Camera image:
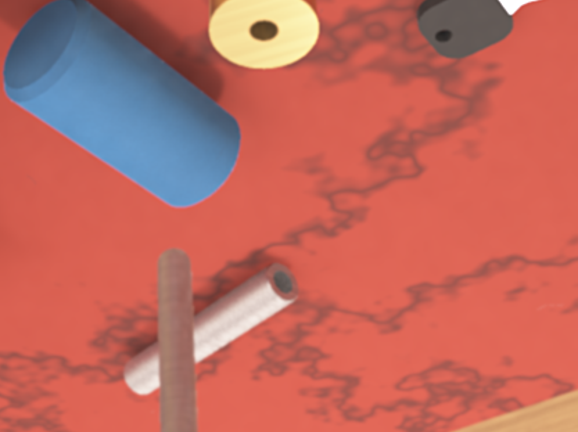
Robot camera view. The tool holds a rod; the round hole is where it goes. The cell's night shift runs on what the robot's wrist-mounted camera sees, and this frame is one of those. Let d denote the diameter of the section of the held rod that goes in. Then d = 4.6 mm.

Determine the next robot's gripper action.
Tilt the rod's rear end 3° left and 3° away from the camera, pivoting on its leading end. Shift the rod 13 mm right and 2 mm towards the camera. Then push it straight in.
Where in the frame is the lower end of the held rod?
[173, 251]
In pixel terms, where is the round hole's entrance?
[264, 30]
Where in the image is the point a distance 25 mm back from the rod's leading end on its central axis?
[178, 417]
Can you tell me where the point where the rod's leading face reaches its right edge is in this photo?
[181, 251]
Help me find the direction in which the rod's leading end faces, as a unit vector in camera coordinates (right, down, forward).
[-0.09, -0.78, 0.62]
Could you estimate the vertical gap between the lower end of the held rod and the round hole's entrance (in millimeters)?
40 mm
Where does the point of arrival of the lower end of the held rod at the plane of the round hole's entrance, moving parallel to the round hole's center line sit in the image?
[179, 37]
